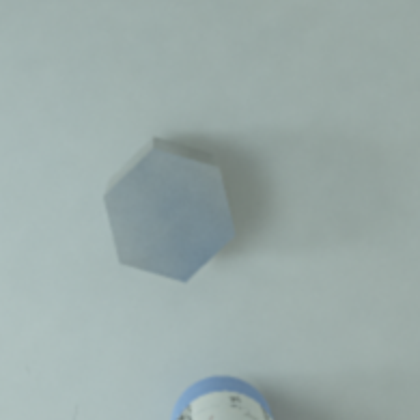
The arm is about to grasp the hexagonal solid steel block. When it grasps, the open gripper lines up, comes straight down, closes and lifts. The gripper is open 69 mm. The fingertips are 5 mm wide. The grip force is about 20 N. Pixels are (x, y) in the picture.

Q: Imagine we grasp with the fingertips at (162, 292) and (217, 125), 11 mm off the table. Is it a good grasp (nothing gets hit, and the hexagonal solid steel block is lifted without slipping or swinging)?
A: Yes
